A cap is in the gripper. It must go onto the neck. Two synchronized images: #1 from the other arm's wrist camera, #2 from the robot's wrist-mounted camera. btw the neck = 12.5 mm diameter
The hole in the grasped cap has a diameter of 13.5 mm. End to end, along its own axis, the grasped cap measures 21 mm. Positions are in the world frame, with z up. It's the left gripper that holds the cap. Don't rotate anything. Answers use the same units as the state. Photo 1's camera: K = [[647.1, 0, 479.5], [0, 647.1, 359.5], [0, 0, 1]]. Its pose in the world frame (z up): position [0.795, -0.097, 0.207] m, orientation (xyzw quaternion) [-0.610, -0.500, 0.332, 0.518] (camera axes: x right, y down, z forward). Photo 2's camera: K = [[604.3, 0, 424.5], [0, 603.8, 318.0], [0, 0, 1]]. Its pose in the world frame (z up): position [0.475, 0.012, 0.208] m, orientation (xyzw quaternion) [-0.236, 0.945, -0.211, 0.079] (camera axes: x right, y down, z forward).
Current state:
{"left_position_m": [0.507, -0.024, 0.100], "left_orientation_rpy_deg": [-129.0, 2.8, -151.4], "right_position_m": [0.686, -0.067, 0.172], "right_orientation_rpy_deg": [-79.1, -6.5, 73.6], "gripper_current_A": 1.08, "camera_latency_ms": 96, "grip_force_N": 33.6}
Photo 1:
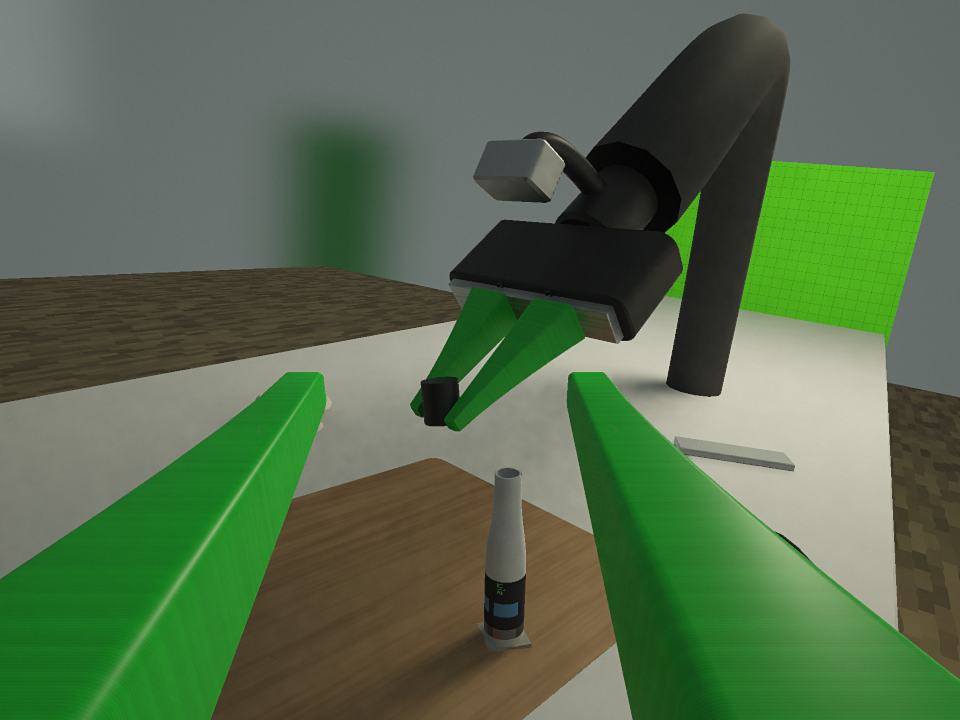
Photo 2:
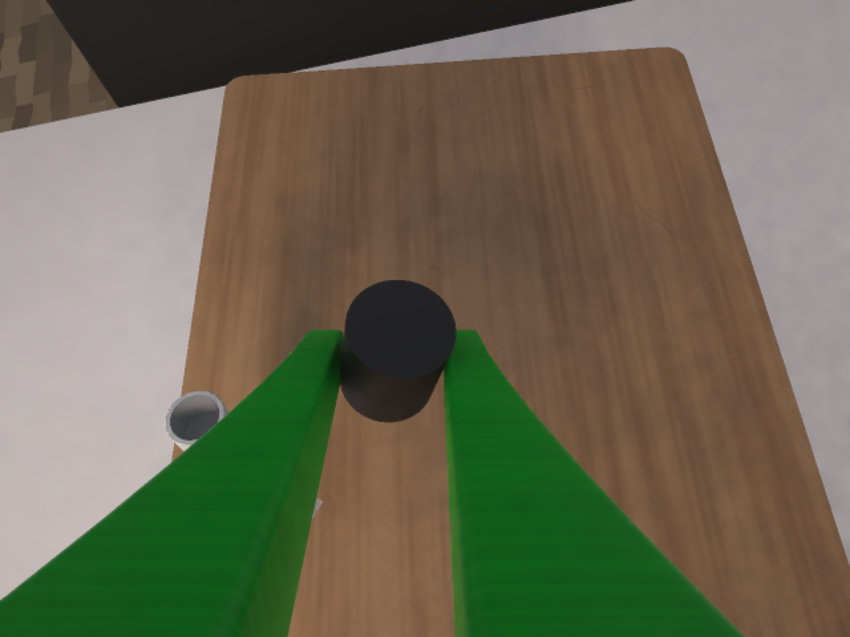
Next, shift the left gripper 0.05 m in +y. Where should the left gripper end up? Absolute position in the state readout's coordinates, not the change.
[0.507, 0.026, 0.100]
